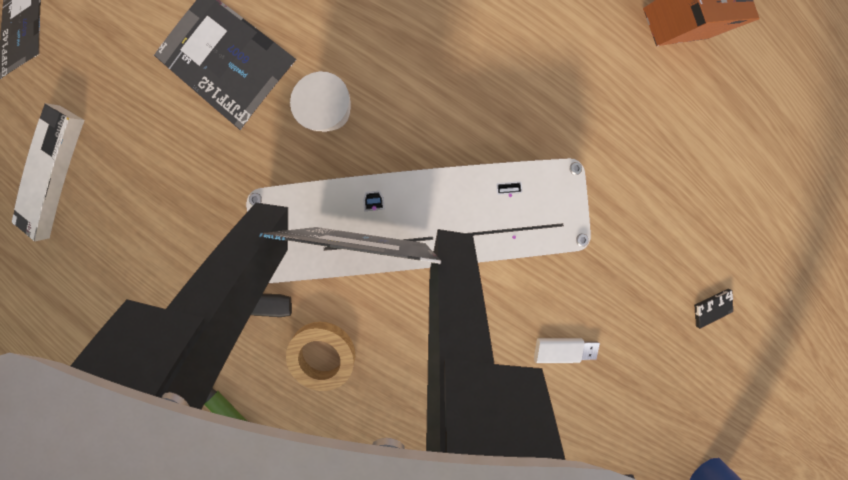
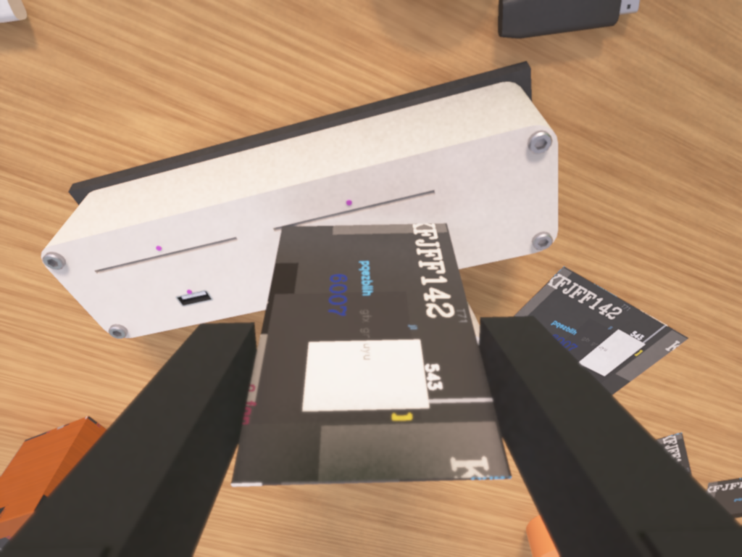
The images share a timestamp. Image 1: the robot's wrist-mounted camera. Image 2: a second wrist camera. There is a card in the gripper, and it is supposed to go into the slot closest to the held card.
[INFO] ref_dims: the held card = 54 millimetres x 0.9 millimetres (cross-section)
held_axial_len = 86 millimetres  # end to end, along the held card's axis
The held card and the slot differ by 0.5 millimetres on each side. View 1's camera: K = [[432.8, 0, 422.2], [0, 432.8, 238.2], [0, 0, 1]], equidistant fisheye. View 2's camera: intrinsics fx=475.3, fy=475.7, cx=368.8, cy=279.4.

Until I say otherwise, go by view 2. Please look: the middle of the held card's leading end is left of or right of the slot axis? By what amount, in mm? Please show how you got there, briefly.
Tip at [364, 225], slot at [352, 211]
Gap along the axis ≈ 3.1 mm
Pushed straight in, it lands at [364, 220]
Its miss has a component of 12.2 px right
Scale that way ≈ 3.02 px/mm
Offset = 12.2 / 3.02 = 4.0 mm
So: 4.0 mm right

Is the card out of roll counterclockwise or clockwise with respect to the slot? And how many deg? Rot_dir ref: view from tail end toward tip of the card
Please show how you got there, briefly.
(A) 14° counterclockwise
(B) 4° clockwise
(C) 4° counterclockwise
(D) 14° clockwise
Across its tip, its midline runs from [286, 227] to [442, 224]
Matched to the slot, that would run from [291, 242] to [441, 207]
So it's rolled about 14° clockwise
So: D

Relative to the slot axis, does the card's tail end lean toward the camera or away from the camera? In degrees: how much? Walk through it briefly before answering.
Tip at [364, 225]
50 mm back along its center line: [367, 340]
If it were straight, that would be at [367, 340]
The difference has a component of 0.0 px away from the camera
At about 2.68 px/mm, that's 0.0 / 2.68 = 0.0 mm
Its tail end leans asin(0.0 / 50) = 0° that way
So: 0°

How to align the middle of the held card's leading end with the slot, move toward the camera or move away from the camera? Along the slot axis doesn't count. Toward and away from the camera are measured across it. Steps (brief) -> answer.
Tip at [364, 225], slot at [352, 211]
Gap along the axis ≈ 3.1 mm
Pushed straight in, it lands at [364, 220]
Its miss has a component of 8.6 px away from the camera
Scale that way ≈ 2.55 px/mm
Offset = 8.6 / 2.55 = 3.4 mm
So: toward
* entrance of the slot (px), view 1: [377, 243]
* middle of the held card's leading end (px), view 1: [370, 235]
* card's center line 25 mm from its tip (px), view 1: [366, 238]
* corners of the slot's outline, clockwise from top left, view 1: [324, 247], [432, 236], [432, 240], [324, 250]
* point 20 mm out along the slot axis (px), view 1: [375, 246]
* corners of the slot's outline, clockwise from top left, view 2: [274, 227], [432, 190], [433, 194], [276, 232]
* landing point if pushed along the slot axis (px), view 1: [370, 235]
